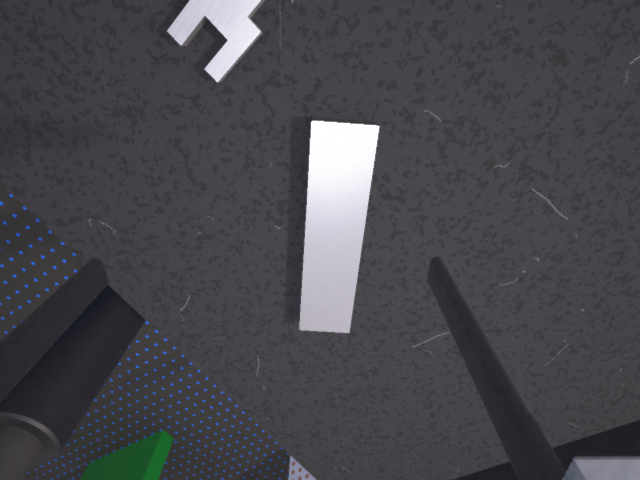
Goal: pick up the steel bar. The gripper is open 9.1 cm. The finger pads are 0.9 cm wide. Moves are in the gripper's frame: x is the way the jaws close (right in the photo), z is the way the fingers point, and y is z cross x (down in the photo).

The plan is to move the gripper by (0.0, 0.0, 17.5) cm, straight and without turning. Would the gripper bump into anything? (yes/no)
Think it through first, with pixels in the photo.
Path of the gripper's tip: (267, 269) to (299, 136)
Height above the table: 17.2 cm to -0.3 cm
After 15.9 cm, a finger hits the steel bar at (368, 147).
Answer: yes
